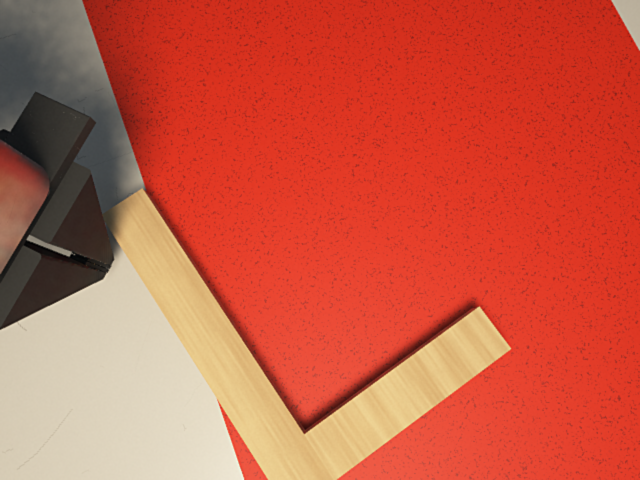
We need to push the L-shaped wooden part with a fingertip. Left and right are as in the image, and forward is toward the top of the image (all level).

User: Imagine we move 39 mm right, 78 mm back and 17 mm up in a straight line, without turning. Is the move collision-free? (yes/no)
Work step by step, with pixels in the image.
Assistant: Path of the gripper's tip: (102, 266) to (162, 437)
Height above the table: 7 mm to 24 mm
Nothing is in the way.
Answer: yes
